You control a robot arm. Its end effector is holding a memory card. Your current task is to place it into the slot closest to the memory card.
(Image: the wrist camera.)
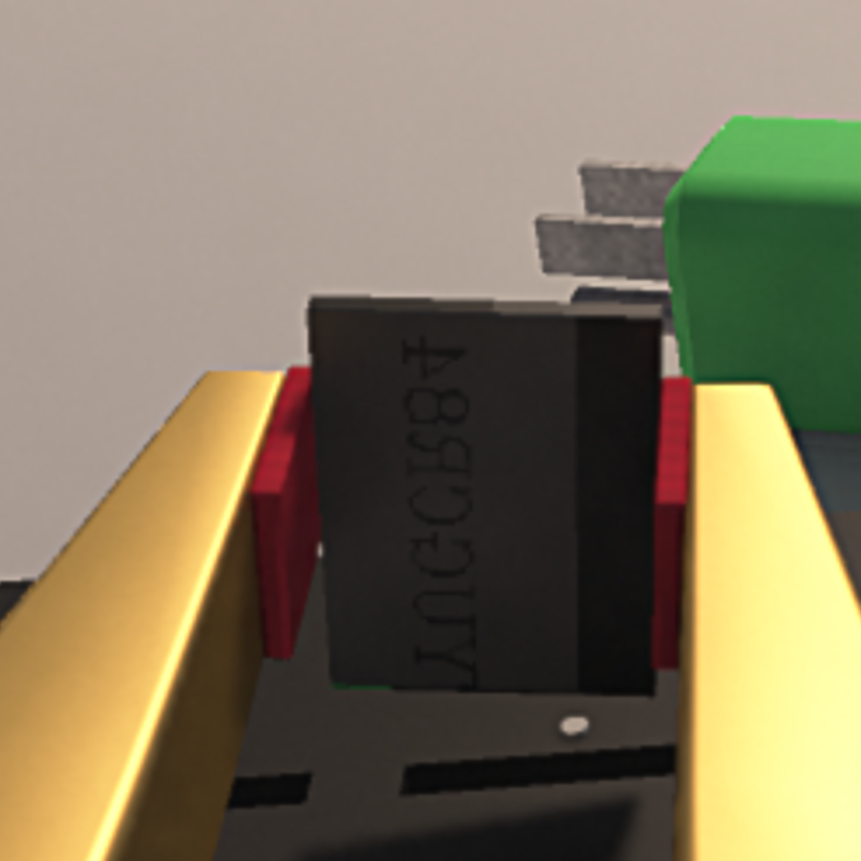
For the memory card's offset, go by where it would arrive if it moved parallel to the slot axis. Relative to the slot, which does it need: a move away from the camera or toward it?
toward
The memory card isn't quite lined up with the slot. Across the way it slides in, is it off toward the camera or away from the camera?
away
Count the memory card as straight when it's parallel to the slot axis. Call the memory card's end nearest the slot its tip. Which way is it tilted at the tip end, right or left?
left
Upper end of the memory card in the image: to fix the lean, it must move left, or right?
left
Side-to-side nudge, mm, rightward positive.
4.5 mm
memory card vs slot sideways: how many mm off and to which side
4.5 mm, left
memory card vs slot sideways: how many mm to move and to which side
4.5 mm, right
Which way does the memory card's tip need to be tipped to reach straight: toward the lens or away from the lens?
Toward the lens, by 2°.
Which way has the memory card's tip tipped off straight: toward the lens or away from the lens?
Away from the lens, by 2°.
